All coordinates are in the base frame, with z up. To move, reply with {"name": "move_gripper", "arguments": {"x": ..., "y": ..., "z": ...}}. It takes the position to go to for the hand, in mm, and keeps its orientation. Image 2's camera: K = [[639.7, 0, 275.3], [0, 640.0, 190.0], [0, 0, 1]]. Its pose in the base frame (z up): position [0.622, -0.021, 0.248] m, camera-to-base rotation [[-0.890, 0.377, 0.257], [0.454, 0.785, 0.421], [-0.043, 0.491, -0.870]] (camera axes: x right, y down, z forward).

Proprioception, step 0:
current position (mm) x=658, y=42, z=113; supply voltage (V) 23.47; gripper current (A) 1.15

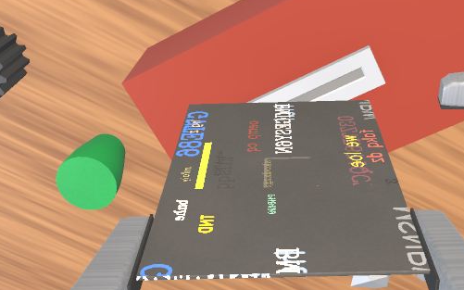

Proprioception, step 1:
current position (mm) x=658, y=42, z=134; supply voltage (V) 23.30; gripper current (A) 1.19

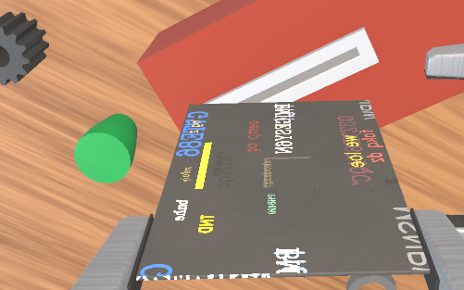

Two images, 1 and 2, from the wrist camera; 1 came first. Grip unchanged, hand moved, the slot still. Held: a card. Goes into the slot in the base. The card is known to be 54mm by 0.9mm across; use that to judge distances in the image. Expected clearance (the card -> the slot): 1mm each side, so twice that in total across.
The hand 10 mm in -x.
{"name": "move_gripper", "arguments": {"x": 648, "y": 42, "z": 134}}
